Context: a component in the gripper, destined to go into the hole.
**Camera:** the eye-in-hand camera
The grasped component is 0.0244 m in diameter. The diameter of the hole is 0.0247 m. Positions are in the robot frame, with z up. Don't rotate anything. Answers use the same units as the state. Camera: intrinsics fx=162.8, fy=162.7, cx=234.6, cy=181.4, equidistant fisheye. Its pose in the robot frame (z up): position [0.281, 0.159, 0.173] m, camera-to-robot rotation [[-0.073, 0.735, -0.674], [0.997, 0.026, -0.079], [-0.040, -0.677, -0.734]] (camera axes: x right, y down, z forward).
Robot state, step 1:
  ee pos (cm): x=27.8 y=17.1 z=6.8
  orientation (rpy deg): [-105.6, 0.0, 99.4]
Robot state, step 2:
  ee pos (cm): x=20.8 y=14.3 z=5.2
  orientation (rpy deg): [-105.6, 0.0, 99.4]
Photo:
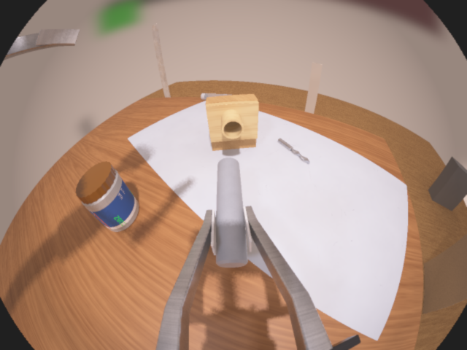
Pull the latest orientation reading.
[-105.6, 0.0, 99.4]
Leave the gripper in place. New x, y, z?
x=20.8 y=14.3 z=5.2
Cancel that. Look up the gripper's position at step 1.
x=27.8 y=17.1 z=6.8
